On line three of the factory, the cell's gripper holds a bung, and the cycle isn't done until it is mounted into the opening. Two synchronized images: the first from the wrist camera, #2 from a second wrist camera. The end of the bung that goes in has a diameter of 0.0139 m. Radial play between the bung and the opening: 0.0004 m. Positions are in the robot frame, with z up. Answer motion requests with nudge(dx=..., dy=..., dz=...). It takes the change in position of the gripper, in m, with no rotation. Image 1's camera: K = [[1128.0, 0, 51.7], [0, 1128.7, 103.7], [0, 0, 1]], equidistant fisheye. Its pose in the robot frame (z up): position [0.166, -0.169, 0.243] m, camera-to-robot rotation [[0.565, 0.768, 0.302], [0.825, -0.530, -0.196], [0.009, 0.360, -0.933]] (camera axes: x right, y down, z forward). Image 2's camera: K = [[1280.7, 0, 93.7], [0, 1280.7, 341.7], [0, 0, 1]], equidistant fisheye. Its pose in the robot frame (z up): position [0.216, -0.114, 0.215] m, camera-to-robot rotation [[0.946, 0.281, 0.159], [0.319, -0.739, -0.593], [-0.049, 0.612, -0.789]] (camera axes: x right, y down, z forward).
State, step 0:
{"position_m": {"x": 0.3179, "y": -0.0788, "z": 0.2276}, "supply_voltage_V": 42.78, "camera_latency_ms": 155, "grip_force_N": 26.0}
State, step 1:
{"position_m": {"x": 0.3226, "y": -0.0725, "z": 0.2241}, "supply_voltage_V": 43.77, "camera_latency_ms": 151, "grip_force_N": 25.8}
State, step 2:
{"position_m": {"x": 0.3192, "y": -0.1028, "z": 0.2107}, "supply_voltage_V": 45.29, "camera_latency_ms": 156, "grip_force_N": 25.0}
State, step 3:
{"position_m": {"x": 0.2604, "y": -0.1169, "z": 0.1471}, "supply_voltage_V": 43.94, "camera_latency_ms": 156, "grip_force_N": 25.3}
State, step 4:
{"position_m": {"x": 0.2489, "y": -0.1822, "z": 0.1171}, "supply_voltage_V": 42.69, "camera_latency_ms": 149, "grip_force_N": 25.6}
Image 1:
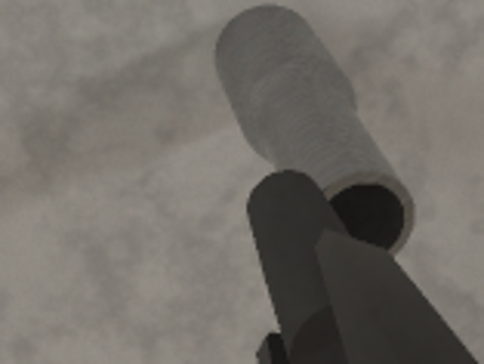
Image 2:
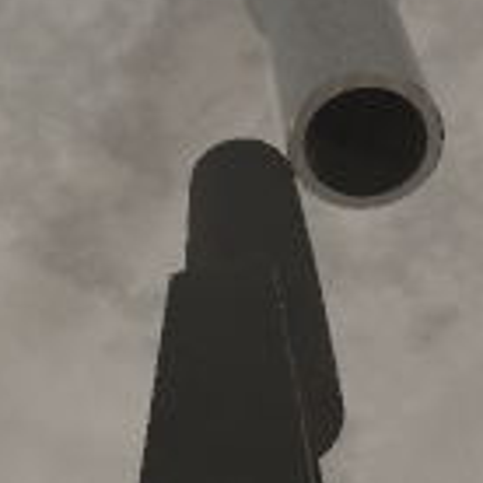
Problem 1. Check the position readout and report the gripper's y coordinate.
-0.1822

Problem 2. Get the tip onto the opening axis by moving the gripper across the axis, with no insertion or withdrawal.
nudge(dx=0.0122, dy=0.0086, dz=0.0000)

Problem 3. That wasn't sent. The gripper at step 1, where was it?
{"x": 0.3226, "y": -0.0725, "z": 0.2241}
